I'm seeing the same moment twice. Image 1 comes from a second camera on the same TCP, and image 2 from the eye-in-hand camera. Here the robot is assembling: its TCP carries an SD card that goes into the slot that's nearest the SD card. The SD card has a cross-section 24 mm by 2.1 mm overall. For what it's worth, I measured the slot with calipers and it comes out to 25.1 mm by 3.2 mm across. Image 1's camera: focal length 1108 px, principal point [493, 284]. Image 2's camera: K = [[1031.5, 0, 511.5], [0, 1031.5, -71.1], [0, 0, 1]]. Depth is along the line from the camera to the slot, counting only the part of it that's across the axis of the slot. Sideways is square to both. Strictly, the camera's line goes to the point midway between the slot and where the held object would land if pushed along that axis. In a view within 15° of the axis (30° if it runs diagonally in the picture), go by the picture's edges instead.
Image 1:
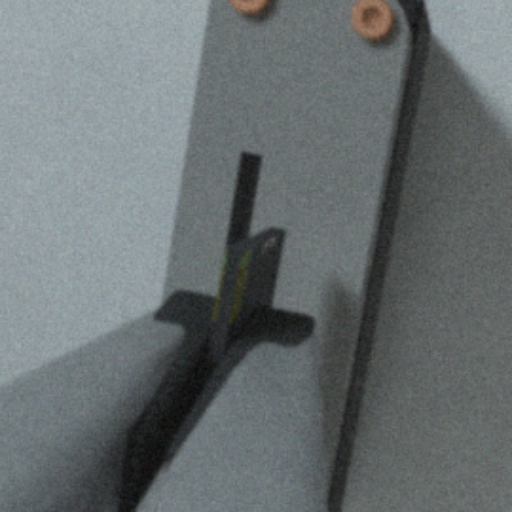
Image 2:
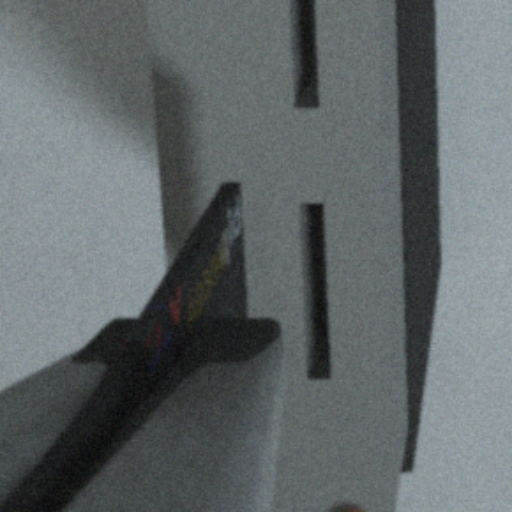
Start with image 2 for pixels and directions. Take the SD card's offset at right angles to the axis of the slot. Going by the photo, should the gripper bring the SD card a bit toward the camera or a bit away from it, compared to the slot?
A bit away from the camera, 4.7 mm.
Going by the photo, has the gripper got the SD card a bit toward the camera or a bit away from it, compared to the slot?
A bit toward the camera, 4.7 mm.
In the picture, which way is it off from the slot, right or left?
left
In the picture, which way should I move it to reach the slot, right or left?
right
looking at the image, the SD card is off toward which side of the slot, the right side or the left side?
the left side
